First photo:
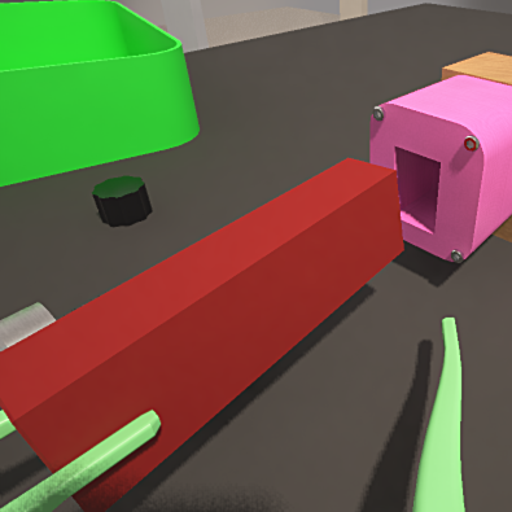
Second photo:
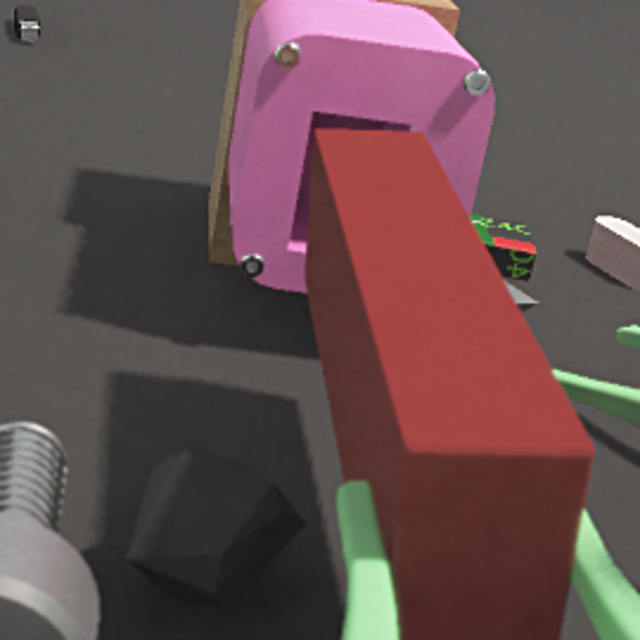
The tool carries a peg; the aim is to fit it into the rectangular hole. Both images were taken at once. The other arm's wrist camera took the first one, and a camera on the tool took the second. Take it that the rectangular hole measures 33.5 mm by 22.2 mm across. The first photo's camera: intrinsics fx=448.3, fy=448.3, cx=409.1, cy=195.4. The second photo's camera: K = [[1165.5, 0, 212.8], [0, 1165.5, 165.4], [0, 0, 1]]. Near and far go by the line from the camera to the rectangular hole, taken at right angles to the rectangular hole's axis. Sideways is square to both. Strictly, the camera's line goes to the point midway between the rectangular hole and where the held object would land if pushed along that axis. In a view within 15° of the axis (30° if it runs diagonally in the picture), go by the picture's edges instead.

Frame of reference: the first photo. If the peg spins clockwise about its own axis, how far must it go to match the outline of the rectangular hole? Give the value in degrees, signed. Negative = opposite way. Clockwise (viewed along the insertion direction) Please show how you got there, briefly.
Across its tip, its midline runs from (372, 164) to (382, 239)
Matched to the rectangular hole, that would run from (376, 165) to (378, 237)
So it's rolled about 6° anticlockwise
=> 6
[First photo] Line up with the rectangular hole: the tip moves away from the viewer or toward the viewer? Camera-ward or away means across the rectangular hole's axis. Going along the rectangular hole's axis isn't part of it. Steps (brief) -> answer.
The first photo: tip at (377, 203), rectangular hole at (414, 191)
The second photo: tip at (361, 204), rectangular hole at (348, 188)
Let g be the gap along the axis, d the offset away from the first photo's camera, and s the offset downward in the first photo
s ≈ -3.6 mm
In the first photo it looks 13.9 mm out along the axis: 0.7 g + 0.71 d + 0.01 s = 13.9
In the second photo it looks 1.5 mm across the axis (right is positive): -0.96 d + 0.29 s = 1.5
Solving: g = 22.6 mm, d = -2.7 mm
=> Away
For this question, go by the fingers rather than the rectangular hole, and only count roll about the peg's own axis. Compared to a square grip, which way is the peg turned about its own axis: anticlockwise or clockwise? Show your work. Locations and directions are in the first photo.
Across its tip, its midline runs from (372, 164) to (382, 239)
Square in the fingers, that would run from (371, 164) to (383, 239)
So it's rolled about 2° clockwise
=> Clockwise
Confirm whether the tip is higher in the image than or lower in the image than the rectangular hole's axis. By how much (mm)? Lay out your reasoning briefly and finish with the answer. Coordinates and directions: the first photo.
Tip at (377, 203), rectangular hole at (414, 191)
Gap along the axis ≈ 22.6 mm
Pushed straight in, it lands at (413, 181)
Its miss has a component of 8.8 px toward the top of the picture
Scale that way ≈ 2.47 px/mm
Offset = 8.8 / 2.47 = 3.6 mm
=> 3.6 mm higher
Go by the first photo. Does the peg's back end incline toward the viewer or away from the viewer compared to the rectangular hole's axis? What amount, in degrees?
1° away
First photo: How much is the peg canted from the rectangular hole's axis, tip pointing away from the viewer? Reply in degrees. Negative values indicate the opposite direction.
-1
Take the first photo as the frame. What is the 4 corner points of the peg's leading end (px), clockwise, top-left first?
(351, 158), (396, 170), (403, 247), (362, 231)
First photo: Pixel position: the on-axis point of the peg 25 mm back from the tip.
(329, 237)
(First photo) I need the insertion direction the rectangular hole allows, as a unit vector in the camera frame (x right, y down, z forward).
[0.60, -0.39, 0.70]
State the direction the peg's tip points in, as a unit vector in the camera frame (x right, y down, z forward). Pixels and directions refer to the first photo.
[0.58, -0.44, 0.68]
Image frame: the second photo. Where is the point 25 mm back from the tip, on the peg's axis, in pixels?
(379, 258)
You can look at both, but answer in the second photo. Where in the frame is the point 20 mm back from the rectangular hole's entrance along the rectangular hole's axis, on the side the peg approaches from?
(359, 220)
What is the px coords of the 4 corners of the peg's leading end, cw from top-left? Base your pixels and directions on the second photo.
(317, 130), (419, 133), (404, 275), (307, 272)
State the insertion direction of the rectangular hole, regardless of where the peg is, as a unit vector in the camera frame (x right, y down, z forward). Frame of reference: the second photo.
[-0.01, -0.32, 0.95]
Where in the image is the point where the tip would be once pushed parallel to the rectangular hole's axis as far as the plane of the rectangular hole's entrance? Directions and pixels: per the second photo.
(348, 169)
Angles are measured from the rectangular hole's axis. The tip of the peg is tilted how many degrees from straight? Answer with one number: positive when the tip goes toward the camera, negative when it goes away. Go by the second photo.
+3°
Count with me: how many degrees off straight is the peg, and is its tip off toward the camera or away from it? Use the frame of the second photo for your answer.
3 degrees, toward the camera.
